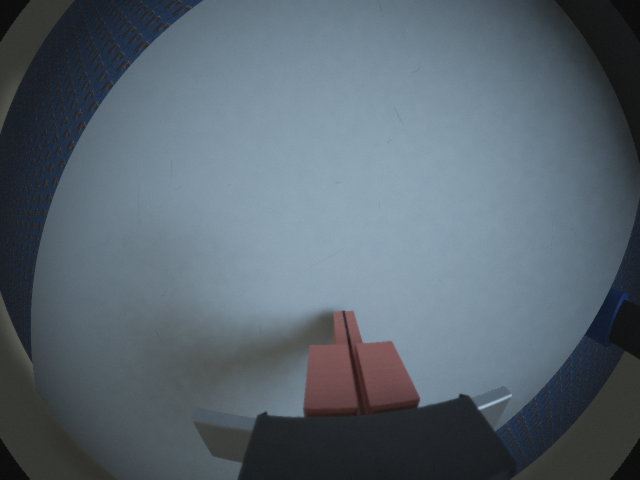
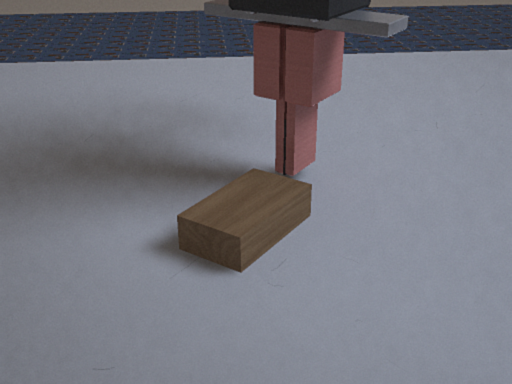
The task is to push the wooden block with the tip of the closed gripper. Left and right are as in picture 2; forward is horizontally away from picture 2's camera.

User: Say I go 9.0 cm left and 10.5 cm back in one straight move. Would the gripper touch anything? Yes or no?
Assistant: Yes
